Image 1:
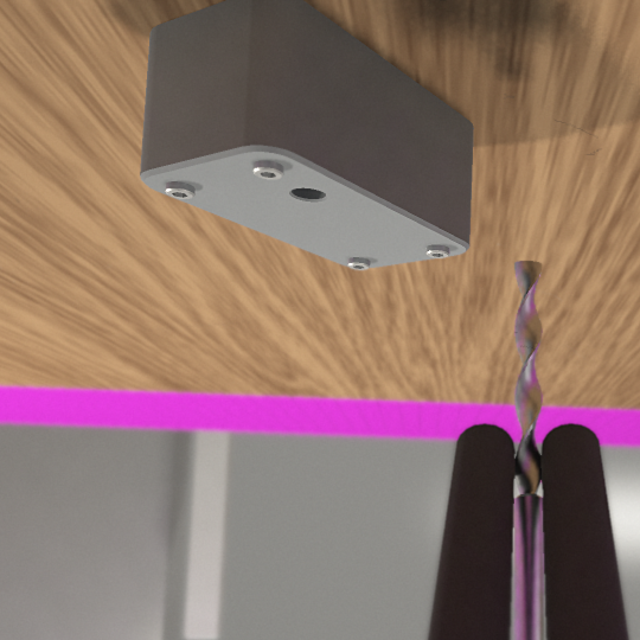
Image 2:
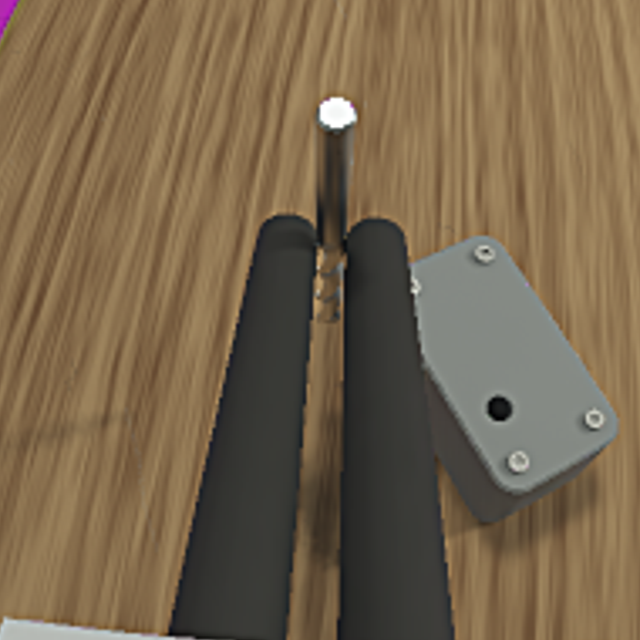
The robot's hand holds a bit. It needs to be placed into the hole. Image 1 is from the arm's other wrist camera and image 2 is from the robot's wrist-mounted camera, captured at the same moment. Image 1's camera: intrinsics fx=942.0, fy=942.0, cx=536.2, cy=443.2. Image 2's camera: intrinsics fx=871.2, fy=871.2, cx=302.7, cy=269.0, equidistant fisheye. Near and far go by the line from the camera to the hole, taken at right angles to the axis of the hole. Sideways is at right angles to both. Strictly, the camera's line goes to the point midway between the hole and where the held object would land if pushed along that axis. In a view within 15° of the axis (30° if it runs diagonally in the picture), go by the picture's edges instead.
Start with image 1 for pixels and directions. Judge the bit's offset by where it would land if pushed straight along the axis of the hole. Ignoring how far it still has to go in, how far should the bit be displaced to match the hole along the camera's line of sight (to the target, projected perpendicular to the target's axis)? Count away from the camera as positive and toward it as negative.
-10 mm
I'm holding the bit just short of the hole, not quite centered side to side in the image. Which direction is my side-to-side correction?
Leftward.
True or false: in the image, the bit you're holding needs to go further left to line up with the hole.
True
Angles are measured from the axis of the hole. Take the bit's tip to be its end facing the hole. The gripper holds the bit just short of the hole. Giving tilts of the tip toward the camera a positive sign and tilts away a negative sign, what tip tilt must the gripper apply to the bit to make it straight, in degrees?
+8.9°
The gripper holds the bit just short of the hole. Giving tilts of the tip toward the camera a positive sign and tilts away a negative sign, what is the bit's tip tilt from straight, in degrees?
-8.9°
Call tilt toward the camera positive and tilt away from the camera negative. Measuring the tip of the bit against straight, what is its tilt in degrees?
-8.9°
